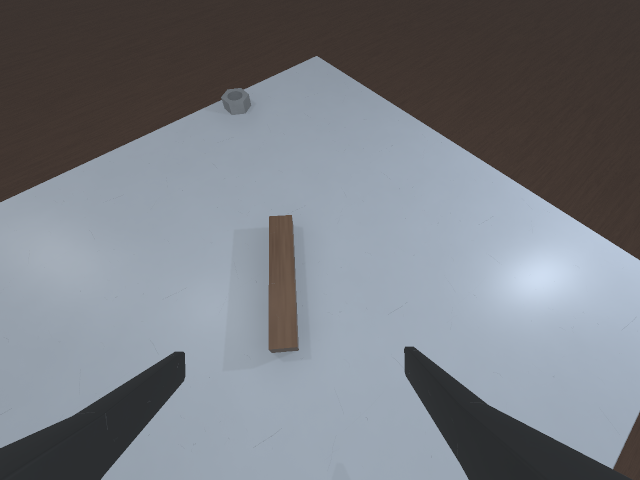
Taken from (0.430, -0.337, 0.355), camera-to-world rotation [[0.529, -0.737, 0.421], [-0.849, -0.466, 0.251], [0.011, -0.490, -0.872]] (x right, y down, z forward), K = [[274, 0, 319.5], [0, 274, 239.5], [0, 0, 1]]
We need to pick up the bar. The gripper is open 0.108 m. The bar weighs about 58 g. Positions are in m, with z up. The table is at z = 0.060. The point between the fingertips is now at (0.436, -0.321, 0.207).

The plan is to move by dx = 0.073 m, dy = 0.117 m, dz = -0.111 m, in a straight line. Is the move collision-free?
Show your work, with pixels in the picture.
Path of the gripper's tip: (295, 362) to (250, 246)
Height above the table: 0.147 m to 0.036 m
Nothing is in the way.
Answer: Yes.

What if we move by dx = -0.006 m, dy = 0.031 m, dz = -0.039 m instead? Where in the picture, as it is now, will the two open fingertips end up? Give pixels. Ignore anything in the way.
(167, 351) and (337, 347)

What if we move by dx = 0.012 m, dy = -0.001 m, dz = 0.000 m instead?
(204, 344) and (416, 339)

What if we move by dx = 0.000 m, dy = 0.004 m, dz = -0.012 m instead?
(189, 362) and (391, 358)

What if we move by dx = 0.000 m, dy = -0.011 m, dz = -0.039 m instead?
(225, 381) and (403, 376)

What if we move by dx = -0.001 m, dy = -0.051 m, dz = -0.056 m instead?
(281, 422) and (453, 417)

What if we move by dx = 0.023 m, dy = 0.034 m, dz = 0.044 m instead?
(123, 256) and (381, 252)

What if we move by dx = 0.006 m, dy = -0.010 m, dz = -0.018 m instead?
(219, 367) and (415, 363)

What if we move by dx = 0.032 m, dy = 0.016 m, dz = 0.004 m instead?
(204, 292) and (403, 289)
